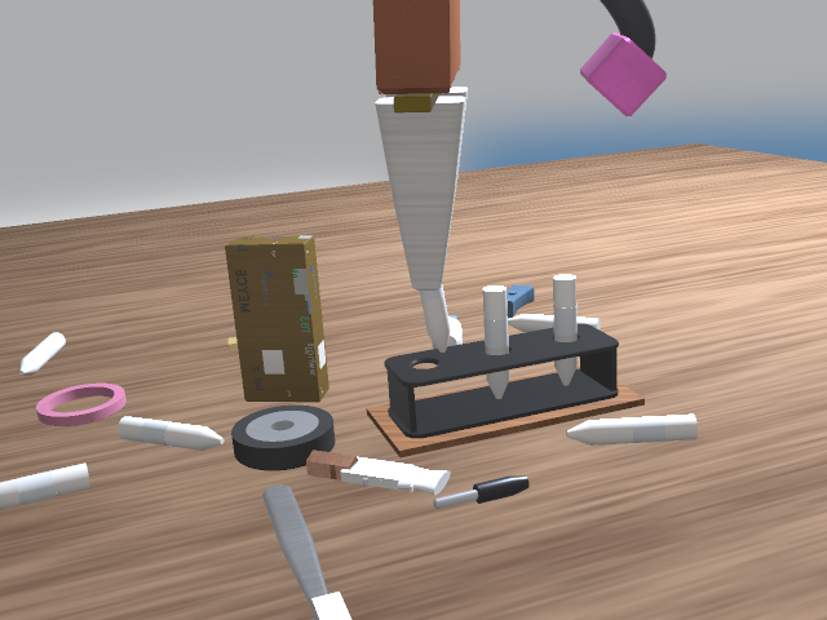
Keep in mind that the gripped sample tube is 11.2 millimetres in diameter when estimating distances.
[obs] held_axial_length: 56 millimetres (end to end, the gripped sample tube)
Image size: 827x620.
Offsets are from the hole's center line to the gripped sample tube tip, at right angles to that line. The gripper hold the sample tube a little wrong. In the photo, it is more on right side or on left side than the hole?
Right side

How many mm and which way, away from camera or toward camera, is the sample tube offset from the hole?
11.9 mm away from the camera.

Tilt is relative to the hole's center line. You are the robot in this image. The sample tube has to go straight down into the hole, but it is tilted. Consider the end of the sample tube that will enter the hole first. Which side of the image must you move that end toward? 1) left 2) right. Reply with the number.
1
